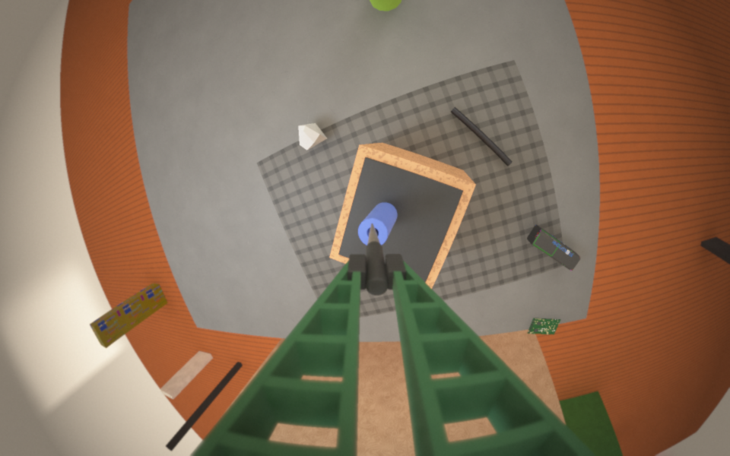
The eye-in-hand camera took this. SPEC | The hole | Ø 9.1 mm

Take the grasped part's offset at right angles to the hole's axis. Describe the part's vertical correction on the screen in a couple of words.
Move it down
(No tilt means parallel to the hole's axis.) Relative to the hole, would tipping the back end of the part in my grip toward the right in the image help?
No
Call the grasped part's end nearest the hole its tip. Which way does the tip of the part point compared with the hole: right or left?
Left
